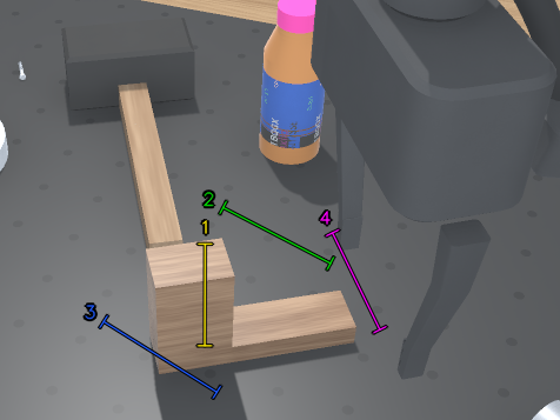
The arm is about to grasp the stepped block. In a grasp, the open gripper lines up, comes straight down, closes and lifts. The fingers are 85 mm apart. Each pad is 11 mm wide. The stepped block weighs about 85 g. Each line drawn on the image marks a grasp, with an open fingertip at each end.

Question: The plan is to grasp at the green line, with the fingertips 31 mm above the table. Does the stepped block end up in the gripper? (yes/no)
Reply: no
